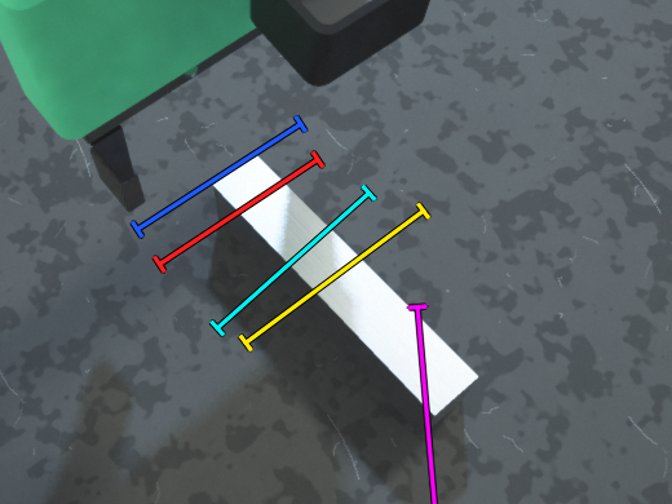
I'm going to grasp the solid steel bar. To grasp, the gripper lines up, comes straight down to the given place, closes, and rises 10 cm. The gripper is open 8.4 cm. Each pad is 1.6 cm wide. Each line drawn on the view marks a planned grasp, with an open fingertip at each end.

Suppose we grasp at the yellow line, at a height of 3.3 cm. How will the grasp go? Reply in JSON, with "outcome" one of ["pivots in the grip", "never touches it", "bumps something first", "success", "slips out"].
{"outcome": "never touches it"}
